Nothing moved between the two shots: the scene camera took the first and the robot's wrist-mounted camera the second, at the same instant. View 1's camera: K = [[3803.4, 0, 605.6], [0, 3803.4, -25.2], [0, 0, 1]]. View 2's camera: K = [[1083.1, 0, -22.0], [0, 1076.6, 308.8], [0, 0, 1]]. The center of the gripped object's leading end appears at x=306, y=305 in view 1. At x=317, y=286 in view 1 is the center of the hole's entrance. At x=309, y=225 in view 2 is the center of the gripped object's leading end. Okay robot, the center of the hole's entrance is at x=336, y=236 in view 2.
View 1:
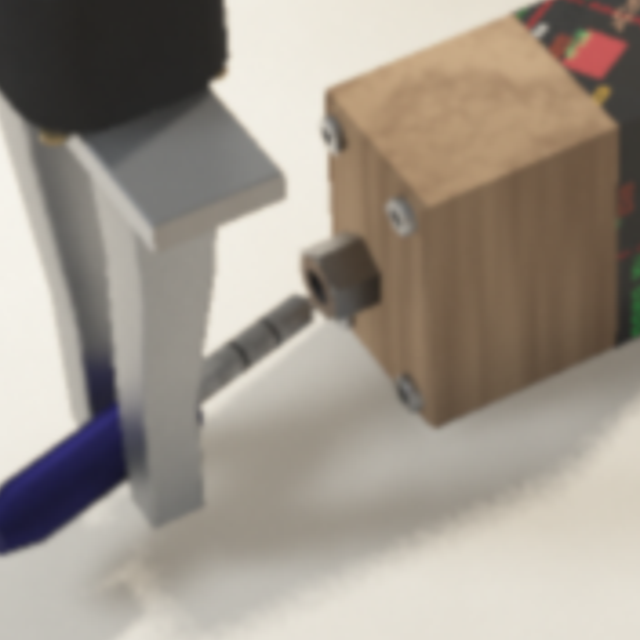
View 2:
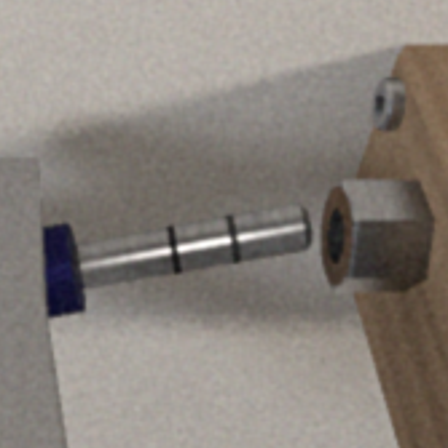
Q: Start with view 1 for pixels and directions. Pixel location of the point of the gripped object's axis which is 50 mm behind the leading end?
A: x=90, y=463

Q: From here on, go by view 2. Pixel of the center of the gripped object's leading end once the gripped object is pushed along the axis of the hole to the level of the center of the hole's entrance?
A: x=330, y=225

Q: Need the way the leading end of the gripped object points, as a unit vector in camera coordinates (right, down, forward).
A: [0.96, -0.17, -0.21]

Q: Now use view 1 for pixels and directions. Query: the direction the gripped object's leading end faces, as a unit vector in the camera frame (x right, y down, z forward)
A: [0.67, -0.47, 0.57]

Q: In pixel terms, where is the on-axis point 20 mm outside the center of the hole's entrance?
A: x=215, y=330

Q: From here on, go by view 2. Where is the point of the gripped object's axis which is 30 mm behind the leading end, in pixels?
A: x=76, y=267

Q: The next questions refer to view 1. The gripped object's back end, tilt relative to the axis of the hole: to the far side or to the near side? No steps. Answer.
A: Near side

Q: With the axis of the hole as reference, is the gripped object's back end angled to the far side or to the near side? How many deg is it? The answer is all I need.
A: Near side, 10°

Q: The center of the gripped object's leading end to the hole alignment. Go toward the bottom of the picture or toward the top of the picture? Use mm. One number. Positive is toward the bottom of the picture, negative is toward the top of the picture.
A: -2.3

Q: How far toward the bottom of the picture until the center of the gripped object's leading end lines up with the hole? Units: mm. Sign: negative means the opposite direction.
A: -2.3

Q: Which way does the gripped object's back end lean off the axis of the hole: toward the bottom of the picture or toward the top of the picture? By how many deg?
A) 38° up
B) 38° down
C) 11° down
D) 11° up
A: C

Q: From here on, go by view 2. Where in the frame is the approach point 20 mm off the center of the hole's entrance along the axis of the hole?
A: x=174, y=236

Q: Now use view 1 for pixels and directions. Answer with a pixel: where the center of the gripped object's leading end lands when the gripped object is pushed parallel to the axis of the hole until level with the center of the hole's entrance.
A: x=319, y=299

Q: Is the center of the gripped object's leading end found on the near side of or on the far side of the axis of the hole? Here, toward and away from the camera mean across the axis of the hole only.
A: Far side

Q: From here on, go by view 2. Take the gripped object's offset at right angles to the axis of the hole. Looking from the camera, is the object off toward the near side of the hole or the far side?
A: Far side

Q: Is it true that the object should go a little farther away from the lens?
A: No
